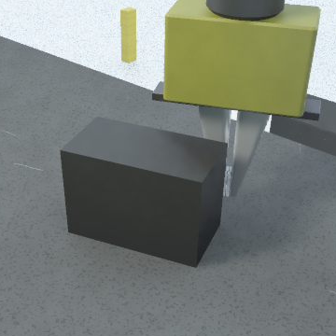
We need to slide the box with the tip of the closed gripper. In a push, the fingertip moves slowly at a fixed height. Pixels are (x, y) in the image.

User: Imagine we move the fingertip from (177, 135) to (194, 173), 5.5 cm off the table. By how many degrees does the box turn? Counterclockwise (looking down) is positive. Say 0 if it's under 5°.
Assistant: -31
